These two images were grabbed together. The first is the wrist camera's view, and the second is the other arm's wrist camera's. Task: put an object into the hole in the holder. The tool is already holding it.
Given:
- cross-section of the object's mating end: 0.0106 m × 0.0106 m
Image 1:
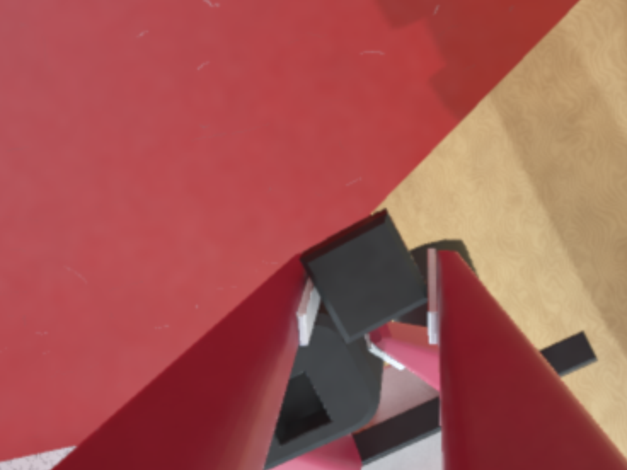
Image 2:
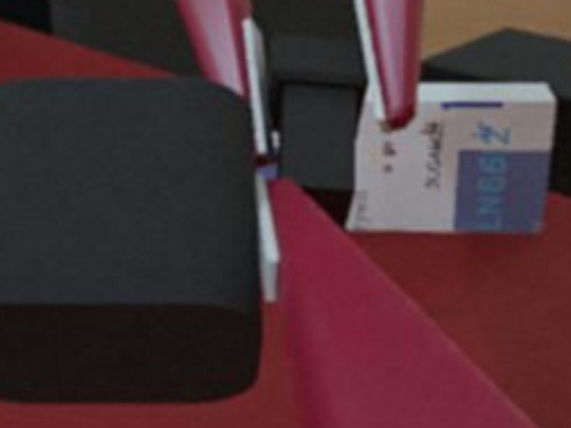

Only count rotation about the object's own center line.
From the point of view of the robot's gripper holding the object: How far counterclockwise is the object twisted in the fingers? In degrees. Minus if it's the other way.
27

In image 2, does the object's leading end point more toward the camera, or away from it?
Toward

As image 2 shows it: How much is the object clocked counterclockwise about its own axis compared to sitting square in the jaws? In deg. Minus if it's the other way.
-27
